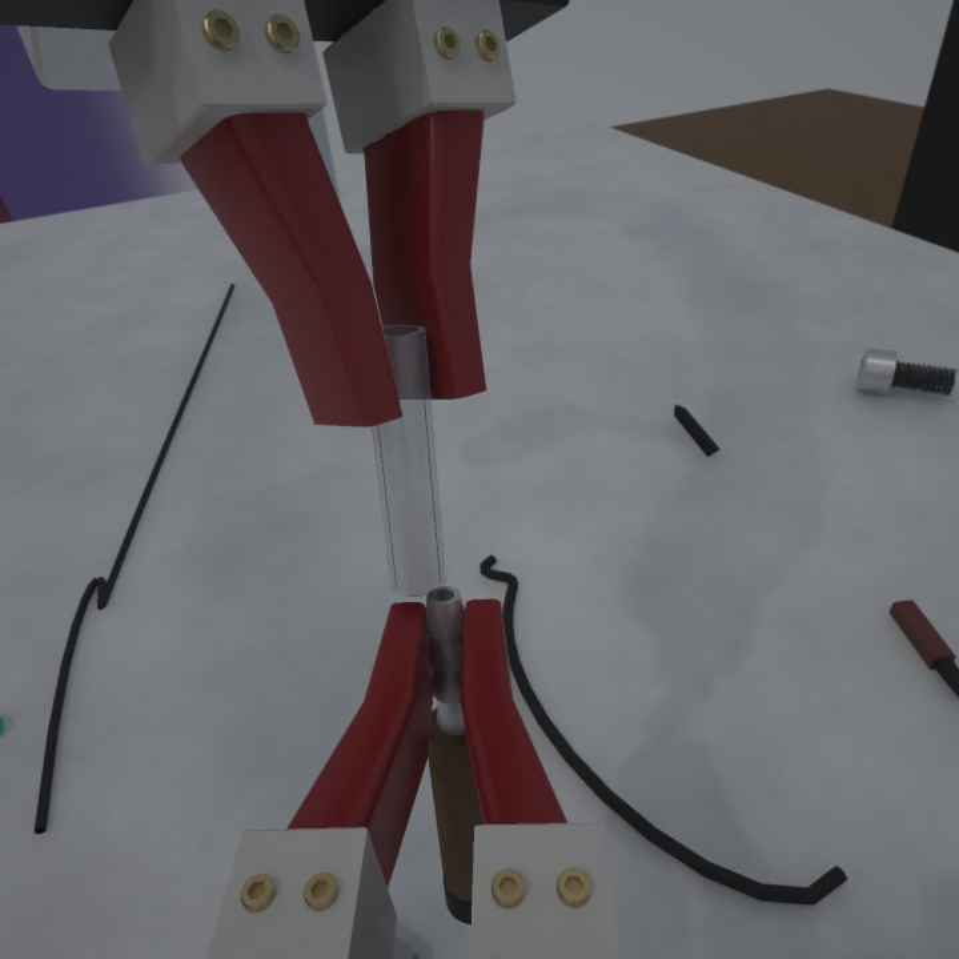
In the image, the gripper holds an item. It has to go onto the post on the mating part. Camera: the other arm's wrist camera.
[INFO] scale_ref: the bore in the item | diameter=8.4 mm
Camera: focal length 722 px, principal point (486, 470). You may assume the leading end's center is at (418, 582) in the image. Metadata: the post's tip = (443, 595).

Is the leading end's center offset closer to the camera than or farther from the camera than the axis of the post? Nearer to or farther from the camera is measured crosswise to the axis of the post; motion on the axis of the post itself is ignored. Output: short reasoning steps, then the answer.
Leading end at (418, 582), post at (443, 595)
Gap along the axis ≈ 1.2 mm
Pushed straight on, it lands at (418, 587)
Its miss has a component of 10.7 px farther from the camera
Scale that way ≈ 2.88 px/mm
Offset = 10.7 / 2.88 = 3.7 mm
Answer: farther

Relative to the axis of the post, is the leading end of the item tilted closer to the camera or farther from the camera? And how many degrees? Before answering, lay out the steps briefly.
Leading end at (418, 582)
30 mm back along its center line: (402, 429)
If it were straight, that would be at (399, 431)
The difference has a component of 0.9 px farther from the camera
At about 1.91 px/mm, that's 0.9 / 1.91 = 0.5 mm
Its tail end leans asin(0.5 / 30) = 1° that way, so its leading end points closer to the camera
Answer: closer, 1°

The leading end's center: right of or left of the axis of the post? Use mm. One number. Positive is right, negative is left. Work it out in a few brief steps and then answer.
Leading end at (418, 582), post at (443, 595)
Gap along the axis ≈ 1.2 mm
Pushed straight on, it lands at (418, 587)
Its miss has a component of 23.5 px left
Scale that way ≈ 5.43 px/mm
Offset = 23.5 / 5.43 = 4.3 mm
Answer: -4.3

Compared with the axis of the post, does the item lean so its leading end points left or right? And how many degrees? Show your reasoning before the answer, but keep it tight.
Leading end at (418, 582)
30 mm back along its center line: (402, 429)
If it were straight, that would be at (399, 431)
The difference has a component of 3.2 px right
At about 5.89 px/mm, that's 3.2 / 5.89 = 0.5 mm
Its tail end leans asin(0.5 / 30) = 1° that way, so its leading end points left
Answer: left, 1°

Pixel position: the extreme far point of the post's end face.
(442, 586)

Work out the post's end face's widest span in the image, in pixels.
34 px

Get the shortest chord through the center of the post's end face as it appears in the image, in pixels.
18 px

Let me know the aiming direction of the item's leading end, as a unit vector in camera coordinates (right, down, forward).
[0.05, 0.93, 0.37]

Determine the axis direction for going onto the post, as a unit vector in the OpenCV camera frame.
[0.07, 0.92, 0.39]
